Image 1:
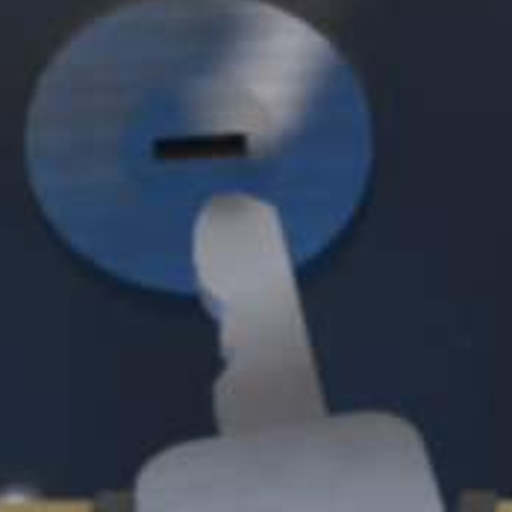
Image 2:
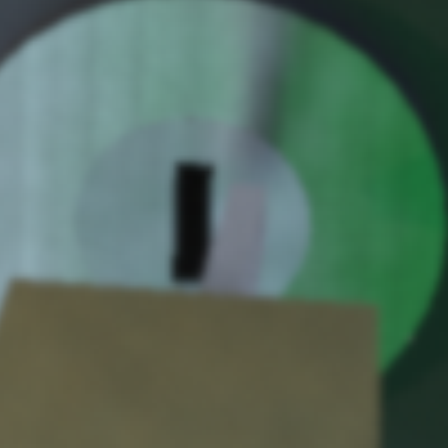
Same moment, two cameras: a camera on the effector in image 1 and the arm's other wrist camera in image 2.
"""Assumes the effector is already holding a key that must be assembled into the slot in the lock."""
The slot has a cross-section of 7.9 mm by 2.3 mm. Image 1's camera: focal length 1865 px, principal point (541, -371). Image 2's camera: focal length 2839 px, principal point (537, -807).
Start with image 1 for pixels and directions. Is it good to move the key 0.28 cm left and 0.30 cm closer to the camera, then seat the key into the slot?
No. Tilt the key's rear end 10° left and 4° farther from the camera, pivoting on its tip. Twist it 2° counterclockwise, as seen from its rear end. Then make that move, and guide it straight in.

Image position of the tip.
(225, 204)

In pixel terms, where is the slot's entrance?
(200, 146)

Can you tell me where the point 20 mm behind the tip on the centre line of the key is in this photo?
(255, 352)

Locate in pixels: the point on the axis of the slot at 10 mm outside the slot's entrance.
(188, 216)

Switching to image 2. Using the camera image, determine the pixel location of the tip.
(248, 229)

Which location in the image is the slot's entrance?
(192, 222)

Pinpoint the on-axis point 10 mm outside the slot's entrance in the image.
(171, 331)

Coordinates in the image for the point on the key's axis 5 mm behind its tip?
(238, 267)

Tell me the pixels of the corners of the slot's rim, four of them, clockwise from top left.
(174, 160), (214, 162), (210, 284), (170, 282)

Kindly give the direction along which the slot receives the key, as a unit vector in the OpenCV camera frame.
[-0.01, -0.23, 0.97]

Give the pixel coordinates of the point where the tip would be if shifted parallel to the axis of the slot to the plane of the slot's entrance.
(254, 193)

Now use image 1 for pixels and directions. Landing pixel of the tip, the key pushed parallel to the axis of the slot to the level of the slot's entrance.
(228, 180)

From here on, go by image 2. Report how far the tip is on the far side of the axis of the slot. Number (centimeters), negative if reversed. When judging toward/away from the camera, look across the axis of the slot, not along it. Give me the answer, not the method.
-0.25

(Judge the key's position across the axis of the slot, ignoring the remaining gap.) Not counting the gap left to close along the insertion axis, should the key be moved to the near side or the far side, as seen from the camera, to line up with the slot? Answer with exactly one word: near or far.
far
